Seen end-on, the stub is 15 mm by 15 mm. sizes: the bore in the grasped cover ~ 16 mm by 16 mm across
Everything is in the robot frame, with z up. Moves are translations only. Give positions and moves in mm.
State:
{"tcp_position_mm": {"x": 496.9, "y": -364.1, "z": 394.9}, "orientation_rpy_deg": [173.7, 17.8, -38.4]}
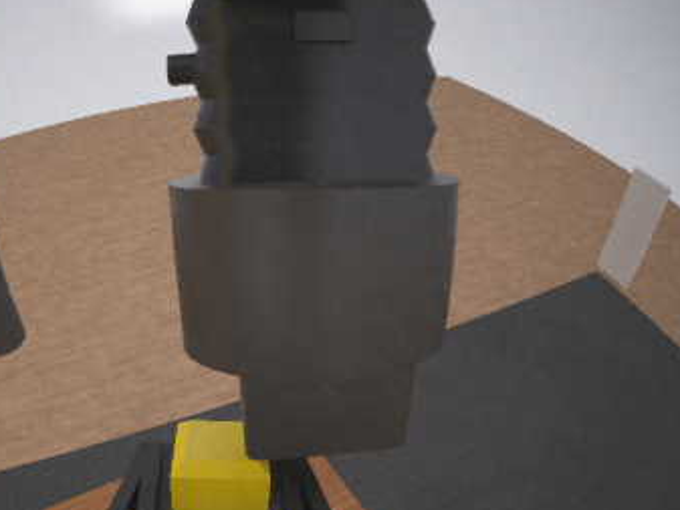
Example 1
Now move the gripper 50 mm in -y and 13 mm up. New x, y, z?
{"x": 496.9, "y": -414.1, "z": 407.9}
